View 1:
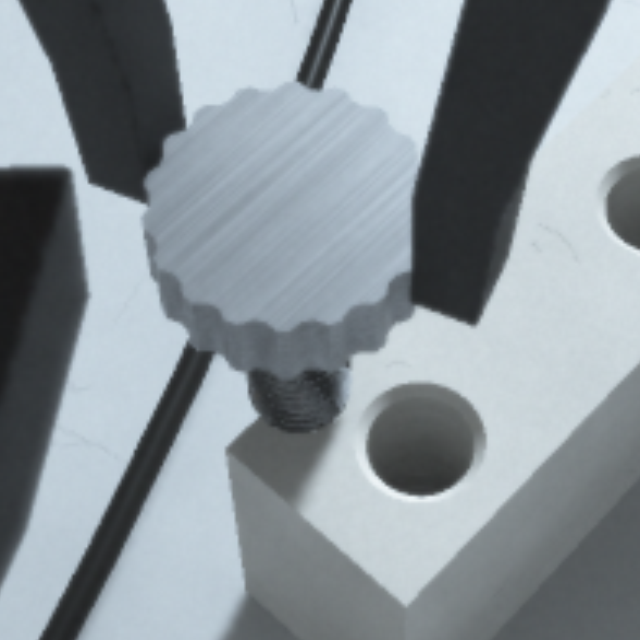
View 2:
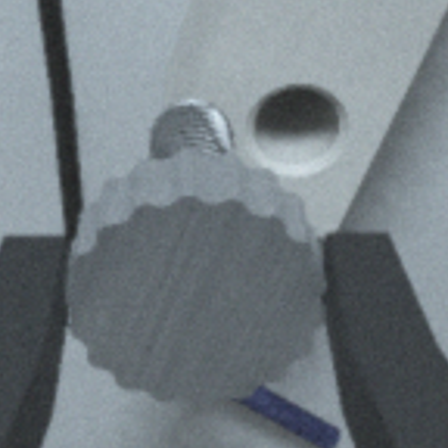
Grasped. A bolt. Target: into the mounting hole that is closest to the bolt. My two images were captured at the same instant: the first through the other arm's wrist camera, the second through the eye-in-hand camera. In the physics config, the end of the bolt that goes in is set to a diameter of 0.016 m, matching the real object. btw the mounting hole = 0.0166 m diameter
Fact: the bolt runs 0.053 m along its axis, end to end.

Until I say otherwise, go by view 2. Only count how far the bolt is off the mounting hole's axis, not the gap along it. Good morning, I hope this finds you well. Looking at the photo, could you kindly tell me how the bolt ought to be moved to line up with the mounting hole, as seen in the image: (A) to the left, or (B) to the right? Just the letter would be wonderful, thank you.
B
